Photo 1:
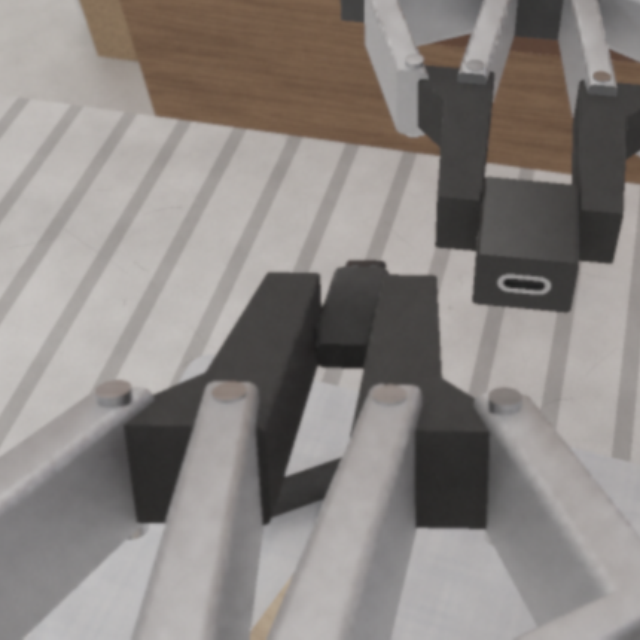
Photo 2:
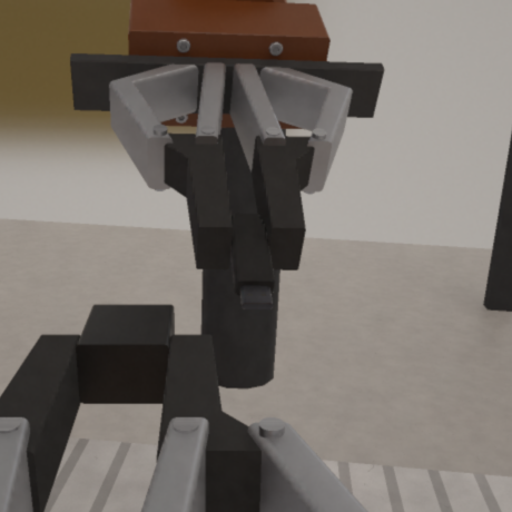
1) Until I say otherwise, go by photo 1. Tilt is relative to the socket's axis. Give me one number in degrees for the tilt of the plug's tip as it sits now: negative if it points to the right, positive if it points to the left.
+2°
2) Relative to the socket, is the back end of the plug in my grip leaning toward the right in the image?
Yes
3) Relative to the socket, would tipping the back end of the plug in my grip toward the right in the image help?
No
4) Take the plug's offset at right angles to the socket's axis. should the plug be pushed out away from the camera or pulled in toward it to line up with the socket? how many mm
pushed out away from the camera, 3.4 mm
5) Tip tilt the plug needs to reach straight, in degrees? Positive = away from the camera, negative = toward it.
-22°
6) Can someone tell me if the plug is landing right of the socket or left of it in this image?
It's landing left of it.
